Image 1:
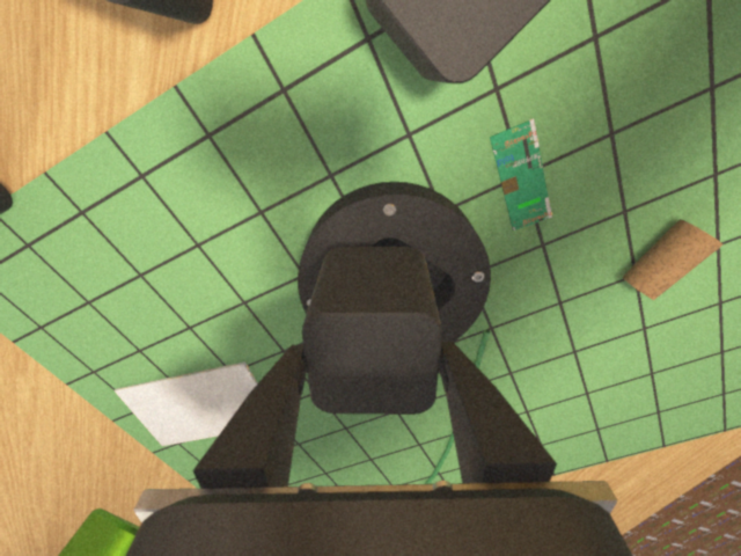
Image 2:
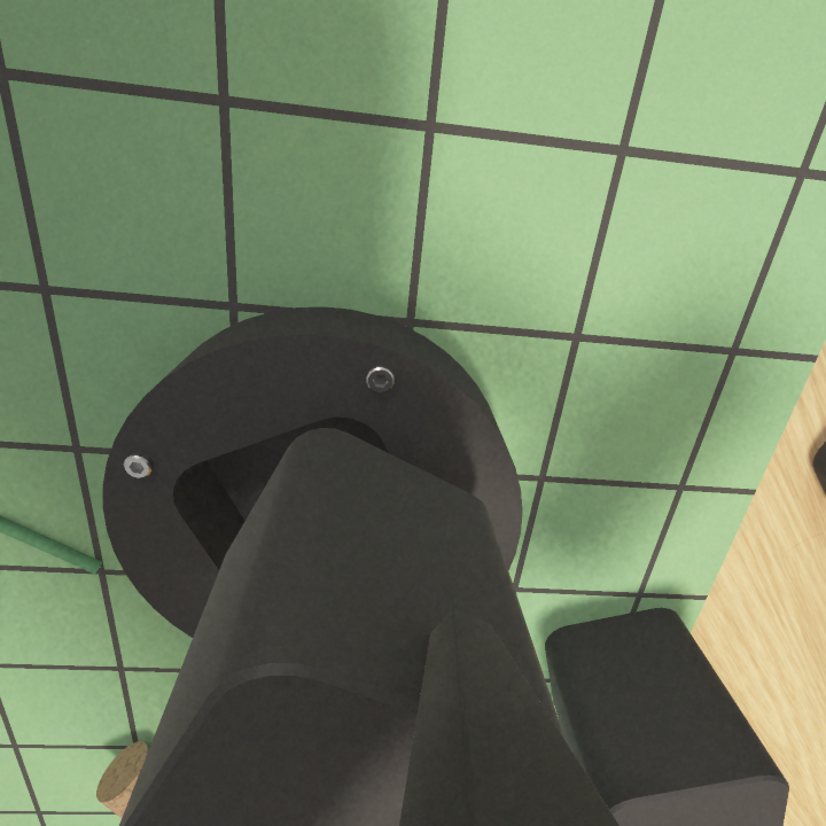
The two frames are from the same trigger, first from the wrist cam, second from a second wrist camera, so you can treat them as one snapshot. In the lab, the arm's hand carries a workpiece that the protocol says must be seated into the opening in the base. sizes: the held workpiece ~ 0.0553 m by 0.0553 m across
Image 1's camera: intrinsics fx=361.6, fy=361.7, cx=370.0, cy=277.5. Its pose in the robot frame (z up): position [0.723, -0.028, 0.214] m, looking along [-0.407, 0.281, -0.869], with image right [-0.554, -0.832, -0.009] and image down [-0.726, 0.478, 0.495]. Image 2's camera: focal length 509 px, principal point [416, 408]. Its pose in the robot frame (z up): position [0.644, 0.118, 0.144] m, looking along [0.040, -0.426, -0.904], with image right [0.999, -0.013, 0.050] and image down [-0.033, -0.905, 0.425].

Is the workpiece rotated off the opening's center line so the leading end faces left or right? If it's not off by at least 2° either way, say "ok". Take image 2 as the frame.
ok
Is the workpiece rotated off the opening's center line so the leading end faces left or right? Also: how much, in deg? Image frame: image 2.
Left, 1°
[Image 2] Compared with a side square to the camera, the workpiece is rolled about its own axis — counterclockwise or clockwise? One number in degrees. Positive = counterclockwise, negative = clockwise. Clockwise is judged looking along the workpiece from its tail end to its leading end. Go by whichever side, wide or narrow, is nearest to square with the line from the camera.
-27
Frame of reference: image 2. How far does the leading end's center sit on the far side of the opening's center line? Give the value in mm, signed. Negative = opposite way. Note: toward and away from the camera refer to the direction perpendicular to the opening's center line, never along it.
-7.4
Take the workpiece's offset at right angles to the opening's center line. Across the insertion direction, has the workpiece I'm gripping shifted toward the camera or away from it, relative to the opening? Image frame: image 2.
It has shifted toward the camera.
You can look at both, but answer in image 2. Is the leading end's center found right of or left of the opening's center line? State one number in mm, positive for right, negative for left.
13.5
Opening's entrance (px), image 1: [394, 293]
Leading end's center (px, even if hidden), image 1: [374, 290]
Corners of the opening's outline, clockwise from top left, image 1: [386, 229], [464, 286], [400, 347], [325, 301]
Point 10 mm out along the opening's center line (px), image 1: [395, 302]
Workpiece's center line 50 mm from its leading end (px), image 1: [372, 348]
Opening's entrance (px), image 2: [307, 529]
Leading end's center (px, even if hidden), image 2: [356, 544]
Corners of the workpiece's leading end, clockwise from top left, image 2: [310, 416], [499, 510], [392, 644], [216, 577]
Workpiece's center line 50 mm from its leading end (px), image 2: [346, 739]
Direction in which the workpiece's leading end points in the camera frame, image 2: [-0.07, -0.42, 0.91]
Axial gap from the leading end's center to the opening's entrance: 12.7 mm
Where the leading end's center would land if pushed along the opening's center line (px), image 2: [359, 514]
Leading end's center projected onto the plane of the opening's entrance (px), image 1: [374, 279]
